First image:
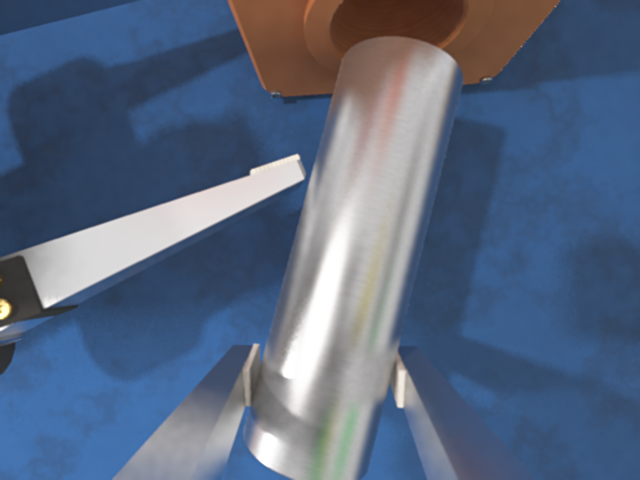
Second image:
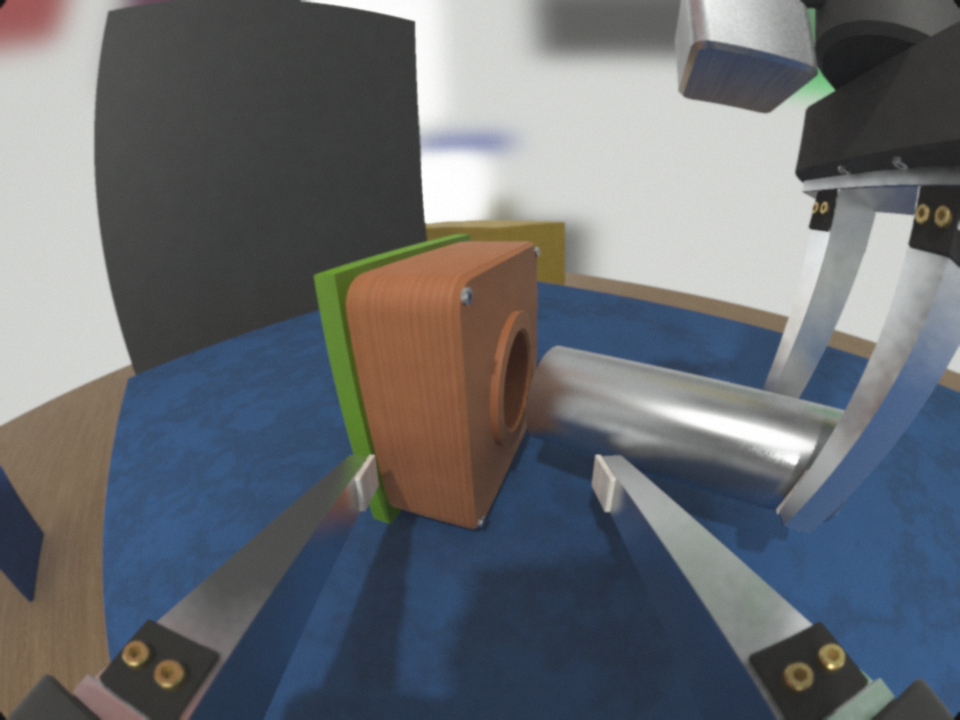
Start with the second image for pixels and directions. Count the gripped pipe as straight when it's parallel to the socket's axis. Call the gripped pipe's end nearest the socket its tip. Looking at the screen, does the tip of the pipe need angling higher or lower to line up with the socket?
Lower
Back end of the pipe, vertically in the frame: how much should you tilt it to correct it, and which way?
7°, up
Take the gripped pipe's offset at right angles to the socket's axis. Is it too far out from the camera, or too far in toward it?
Too far out from the camera, 4.1 mm.
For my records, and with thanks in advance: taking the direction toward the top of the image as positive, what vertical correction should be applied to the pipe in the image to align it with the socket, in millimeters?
+3.7 mm
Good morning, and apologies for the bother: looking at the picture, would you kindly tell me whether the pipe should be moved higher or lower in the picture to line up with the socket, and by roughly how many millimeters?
Higher, by 3.7 mm
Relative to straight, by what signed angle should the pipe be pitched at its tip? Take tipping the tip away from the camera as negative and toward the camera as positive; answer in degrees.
+16°
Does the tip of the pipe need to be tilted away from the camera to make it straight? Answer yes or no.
no
